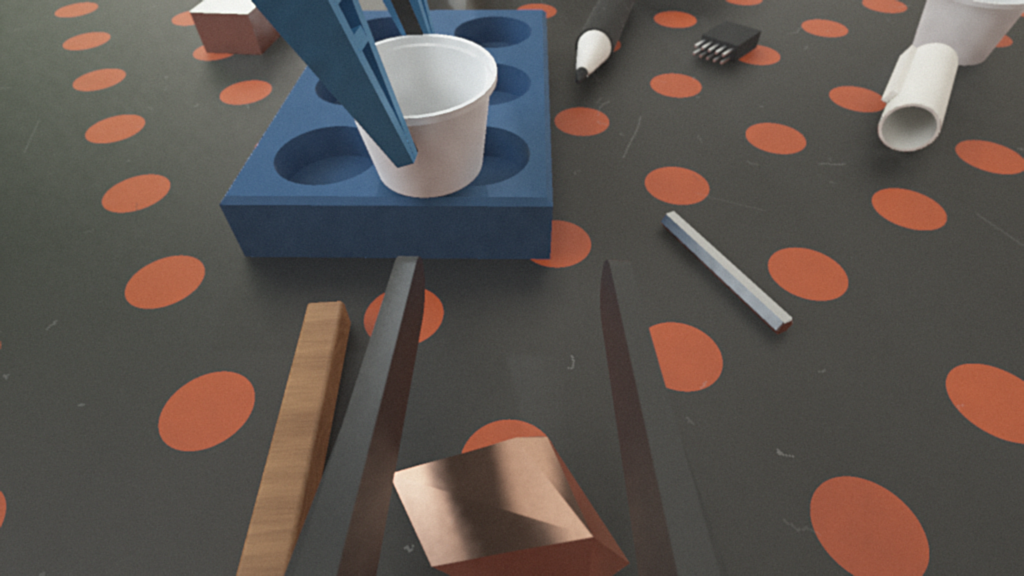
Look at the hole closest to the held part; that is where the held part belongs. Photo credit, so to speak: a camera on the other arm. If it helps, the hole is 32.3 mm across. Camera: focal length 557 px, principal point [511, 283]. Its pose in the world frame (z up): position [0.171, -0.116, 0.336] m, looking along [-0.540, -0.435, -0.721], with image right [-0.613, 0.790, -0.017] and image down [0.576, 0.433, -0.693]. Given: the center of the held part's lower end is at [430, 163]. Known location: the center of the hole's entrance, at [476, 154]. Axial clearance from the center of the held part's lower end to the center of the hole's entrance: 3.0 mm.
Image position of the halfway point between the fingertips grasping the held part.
[424, 114]

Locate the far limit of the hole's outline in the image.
[472, 126]

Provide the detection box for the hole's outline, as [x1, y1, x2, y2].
[423, 126, 529, 185]

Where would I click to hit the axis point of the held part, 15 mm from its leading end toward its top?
[423, 117]

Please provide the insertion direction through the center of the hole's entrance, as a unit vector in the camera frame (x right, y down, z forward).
[0.02, 0.69, 0.72]

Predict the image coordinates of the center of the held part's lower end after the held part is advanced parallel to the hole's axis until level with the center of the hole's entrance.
[431, 171]

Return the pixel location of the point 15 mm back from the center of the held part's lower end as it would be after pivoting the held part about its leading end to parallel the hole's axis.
[423, 115]

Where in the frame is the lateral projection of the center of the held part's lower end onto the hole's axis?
[476, 145]

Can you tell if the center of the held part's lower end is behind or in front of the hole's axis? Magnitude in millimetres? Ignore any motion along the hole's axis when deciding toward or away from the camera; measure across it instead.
7.2 mm in front

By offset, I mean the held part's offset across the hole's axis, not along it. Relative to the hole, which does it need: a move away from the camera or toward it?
away

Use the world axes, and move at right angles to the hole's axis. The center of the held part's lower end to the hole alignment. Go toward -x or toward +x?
-x

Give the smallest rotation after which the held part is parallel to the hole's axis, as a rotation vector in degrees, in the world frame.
[2, -3, 0]

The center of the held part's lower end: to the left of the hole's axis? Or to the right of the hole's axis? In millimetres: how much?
13.9 mm left

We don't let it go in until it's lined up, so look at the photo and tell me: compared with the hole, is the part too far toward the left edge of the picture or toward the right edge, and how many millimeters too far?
Toward the left edge, 13.9 mm

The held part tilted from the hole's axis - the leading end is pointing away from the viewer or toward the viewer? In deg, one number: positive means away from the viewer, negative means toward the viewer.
3.5

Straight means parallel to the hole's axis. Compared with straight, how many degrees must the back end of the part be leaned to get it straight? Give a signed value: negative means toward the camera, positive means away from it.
+3.5°

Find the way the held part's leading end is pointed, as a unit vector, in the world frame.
[-0.05, -0.04, -1.00]
